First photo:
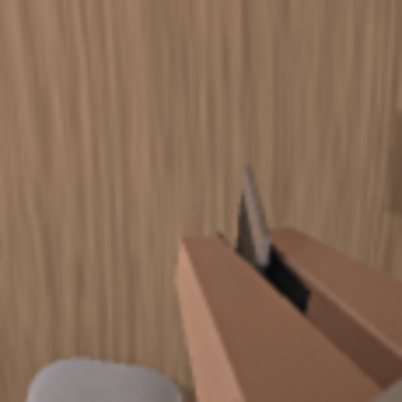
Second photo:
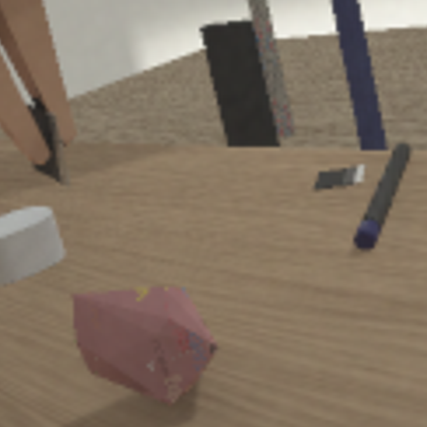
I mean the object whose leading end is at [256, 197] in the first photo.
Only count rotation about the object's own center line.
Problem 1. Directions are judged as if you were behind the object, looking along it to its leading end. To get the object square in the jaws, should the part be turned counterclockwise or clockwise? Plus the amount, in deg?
clockwise, 17.0 degrees
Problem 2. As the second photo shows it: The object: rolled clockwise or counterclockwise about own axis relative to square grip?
clockwise
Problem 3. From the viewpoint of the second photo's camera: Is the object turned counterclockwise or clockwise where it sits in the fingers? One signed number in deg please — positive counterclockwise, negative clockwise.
-17.0
